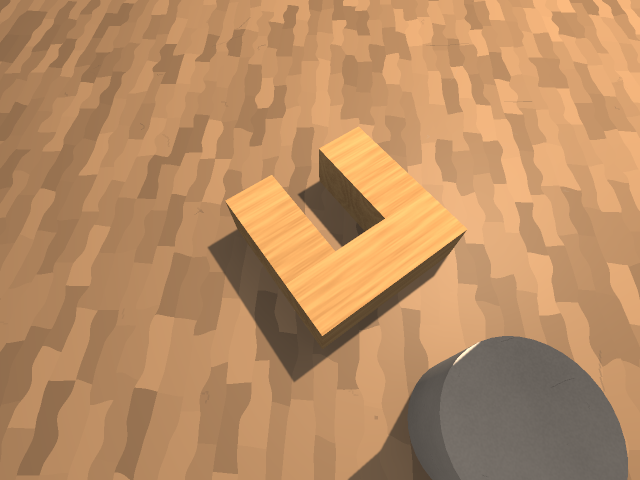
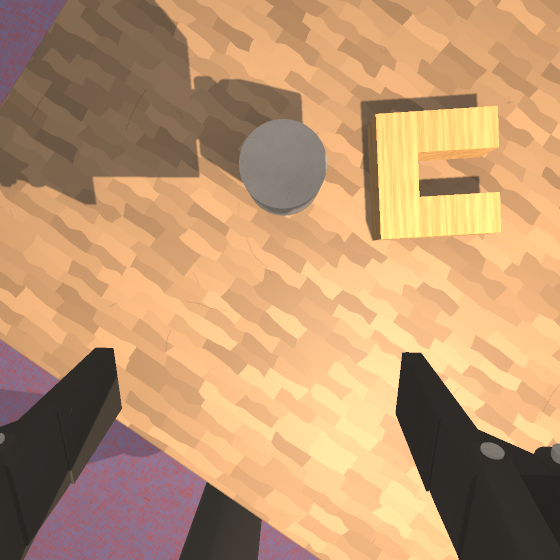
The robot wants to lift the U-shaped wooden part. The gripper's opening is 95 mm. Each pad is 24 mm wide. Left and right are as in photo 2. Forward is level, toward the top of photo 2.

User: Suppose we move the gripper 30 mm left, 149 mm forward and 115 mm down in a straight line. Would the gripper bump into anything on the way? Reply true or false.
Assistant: false
